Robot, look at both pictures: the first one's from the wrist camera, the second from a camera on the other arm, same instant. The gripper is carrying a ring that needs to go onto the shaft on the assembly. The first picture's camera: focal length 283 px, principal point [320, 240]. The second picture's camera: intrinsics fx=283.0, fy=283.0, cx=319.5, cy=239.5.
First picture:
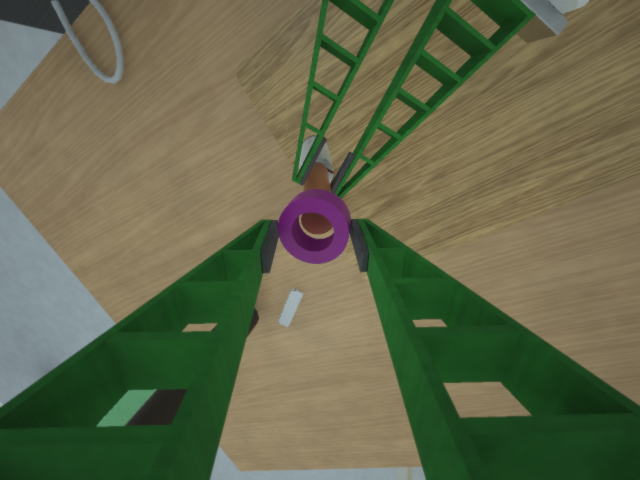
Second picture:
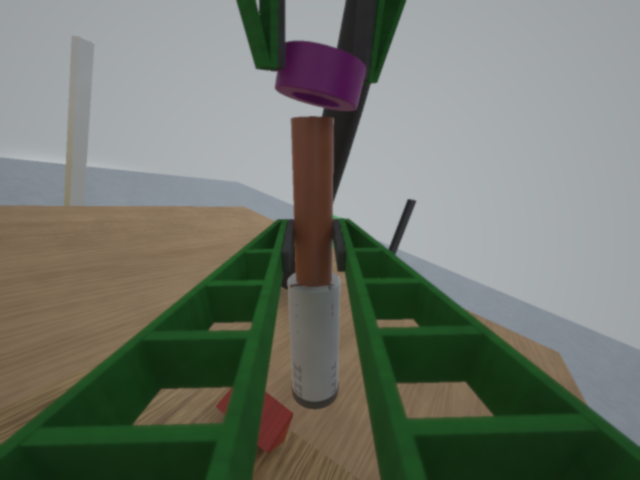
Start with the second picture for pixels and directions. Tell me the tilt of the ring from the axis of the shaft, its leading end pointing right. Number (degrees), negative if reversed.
-13
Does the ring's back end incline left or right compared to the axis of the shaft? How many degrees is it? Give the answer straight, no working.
Right, 13°
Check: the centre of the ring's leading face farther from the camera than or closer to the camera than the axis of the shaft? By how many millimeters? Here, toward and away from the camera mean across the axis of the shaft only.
Closer, 2.0 mm
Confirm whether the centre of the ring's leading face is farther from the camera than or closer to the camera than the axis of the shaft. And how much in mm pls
Closer, 2.0 mm
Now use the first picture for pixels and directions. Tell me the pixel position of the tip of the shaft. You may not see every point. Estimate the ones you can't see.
[318, 220]
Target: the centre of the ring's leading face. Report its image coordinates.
[318, 220]
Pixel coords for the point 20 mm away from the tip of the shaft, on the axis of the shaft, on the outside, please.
[319, 247]
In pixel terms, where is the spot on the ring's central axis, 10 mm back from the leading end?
[313, 231]
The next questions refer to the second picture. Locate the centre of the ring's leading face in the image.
[316, 100]
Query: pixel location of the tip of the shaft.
[312, 118]
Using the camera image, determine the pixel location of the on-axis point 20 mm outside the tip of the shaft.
[311, 45]
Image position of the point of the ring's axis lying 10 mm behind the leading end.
[323, 63]
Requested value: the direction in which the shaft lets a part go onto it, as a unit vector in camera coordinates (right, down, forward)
[0.00, 0.95, 0.30]
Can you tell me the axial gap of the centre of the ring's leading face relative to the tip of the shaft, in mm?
5.0 mm
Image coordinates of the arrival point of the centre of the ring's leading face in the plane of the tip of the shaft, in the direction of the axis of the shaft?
[316, 117]
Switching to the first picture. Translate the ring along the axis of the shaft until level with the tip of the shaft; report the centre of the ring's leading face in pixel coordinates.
[317, 214]
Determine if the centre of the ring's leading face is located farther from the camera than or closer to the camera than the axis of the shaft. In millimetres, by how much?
Closer, 2.4 mm
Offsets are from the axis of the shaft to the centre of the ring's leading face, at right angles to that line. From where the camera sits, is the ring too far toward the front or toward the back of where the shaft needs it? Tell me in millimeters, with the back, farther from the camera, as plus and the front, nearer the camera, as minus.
-2.4 mm
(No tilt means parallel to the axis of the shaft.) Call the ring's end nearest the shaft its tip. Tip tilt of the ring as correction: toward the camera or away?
As correction, the tip should be tilted 7° toward the camera.
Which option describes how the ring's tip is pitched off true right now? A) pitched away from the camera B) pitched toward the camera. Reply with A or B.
A
